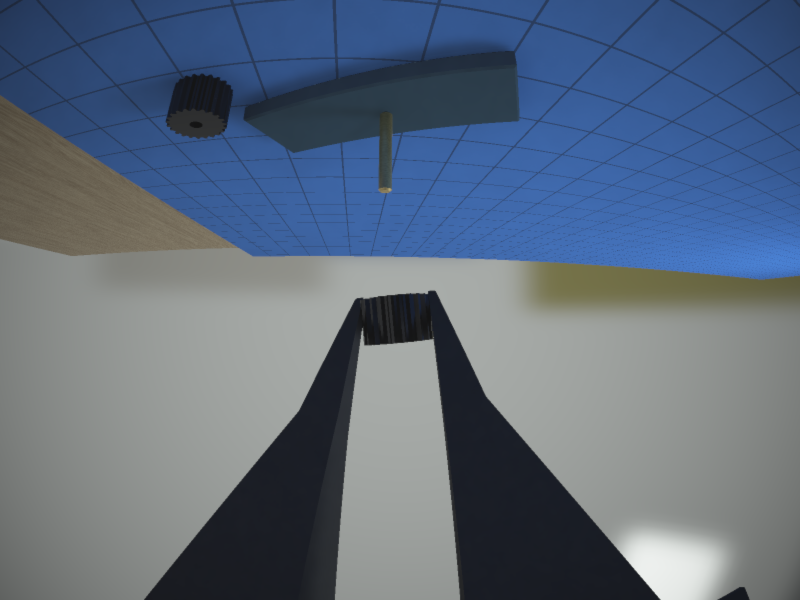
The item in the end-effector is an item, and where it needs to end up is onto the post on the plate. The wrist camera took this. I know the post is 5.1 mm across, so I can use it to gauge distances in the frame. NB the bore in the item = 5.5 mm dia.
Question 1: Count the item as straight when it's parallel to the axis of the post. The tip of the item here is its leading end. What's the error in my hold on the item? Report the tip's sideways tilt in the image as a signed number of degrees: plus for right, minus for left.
-5°

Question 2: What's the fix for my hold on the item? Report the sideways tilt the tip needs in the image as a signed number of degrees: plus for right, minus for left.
5°
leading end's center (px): (394, 297)
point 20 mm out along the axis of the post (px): (384, 243)
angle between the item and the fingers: 56 deg
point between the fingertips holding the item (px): (396, 298)

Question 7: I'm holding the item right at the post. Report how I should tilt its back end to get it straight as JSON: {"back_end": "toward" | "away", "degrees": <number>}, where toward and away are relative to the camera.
{"back_end": "away", "degrees": 2}

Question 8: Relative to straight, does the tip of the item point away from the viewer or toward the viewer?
away
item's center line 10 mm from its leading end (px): (397, 325)
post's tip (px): (385, 191)
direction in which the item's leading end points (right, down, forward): [-0.09, -0.99, 0.07]
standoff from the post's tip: 40 mm
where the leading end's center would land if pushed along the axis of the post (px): (394, 193)

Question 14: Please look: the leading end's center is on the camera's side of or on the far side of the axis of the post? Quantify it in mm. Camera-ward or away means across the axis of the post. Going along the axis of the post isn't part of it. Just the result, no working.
2 mm to the far side
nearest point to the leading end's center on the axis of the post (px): (384, 297)
